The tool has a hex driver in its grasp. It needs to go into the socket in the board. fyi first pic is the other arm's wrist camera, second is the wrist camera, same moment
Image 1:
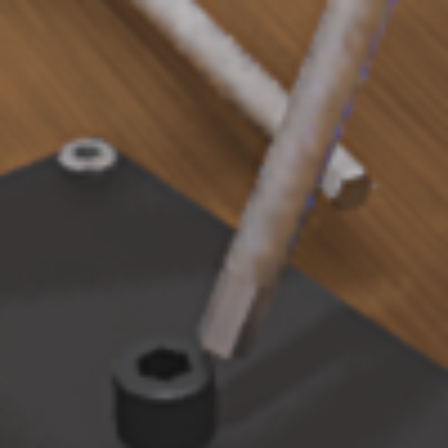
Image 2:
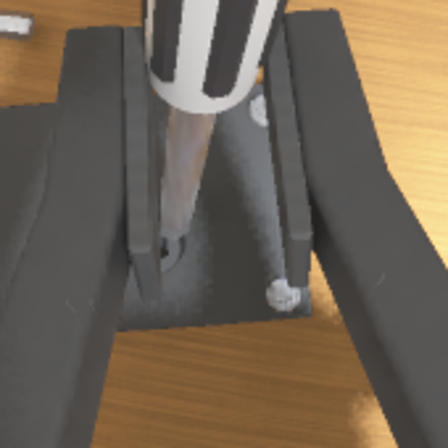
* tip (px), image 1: (222, 345)
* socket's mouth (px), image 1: (163, 364)
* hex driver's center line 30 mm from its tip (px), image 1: (320, 105)
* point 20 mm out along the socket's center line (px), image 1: (155, 205)
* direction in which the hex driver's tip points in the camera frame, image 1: [-0.38, 0.75, 0.54]
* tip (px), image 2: (173, 226)
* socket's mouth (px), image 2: (153, 247)
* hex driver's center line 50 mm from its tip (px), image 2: (186, 150)
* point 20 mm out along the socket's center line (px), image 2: (138, 261)
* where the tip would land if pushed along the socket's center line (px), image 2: (175, 224)
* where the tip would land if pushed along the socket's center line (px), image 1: (223, 369)
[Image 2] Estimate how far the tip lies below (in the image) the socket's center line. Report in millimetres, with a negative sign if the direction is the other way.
-5
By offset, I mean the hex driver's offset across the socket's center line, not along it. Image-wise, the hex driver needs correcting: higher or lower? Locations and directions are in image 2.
Lower
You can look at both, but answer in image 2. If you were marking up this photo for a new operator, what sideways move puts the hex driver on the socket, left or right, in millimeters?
Left, 4 mm
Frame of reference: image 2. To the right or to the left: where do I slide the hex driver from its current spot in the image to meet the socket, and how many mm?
To the left, 4 mm
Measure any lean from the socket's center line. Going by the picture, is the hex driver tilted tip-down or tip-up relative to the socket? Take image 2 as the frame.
tip-down
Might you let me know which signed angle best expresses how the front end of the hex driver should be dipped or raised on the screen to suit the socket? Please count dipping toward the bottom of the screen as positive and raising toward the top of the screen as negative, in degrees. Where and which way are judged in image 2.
-18.7°
